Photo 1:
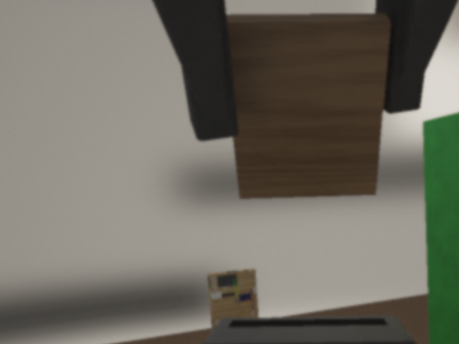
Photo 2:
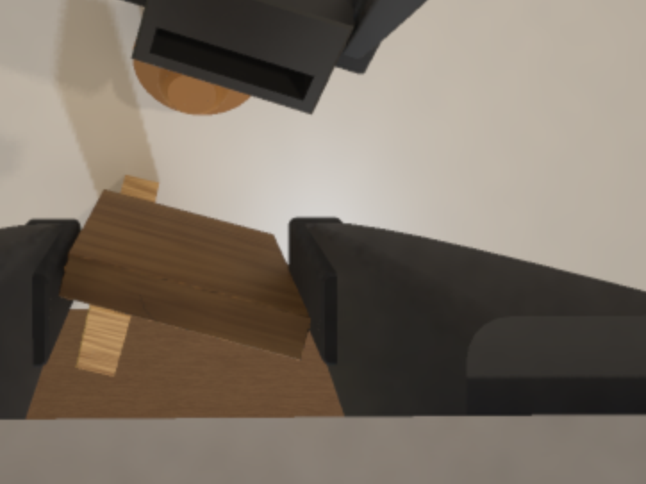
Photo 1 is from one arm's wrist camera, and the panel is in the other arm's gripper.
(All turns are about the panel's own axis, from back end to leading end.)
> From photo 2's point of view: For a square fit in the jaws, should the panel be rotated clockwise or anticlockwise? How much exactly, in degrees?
anticlockwise, 15 degrees
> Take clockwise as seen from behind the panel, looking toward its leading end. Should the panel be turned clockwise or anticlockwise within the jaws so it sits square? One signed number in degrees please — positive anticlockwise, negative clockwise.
15
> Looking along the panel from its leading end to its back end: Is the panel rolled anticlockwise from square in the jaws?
yes
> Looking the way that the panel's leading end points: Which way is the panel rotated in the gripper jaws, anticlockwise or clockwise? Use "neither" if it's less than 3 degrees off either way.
clockwise
